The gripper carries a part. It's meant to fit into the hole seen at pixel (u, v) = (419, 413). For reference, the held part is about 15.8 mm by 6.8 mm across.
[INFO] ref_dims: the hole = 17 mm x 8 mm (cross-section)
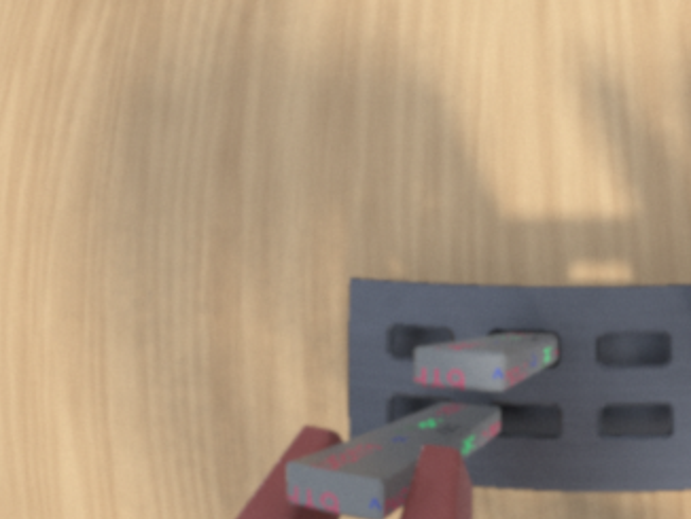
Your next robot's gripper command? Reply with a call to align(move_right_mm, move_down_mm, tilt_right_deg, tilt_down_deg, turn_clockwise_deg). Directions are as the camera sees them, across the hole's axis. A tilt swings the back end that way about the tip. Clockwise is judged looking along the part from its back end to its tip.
align(-13.7, 0.5, 0, 0, -1)
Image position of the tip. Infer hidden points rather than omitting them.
[470, 416]
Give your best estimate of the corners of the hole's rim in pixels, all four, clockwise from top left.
[389, 395], [450, 400], [451, 430], [389, 424]
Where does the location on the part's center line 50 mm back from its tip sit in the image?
[402, 455]
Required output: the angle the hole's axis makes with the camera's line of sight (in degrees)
21°
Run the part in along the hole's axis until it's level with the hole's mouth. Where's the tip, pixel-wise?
[470, 416]
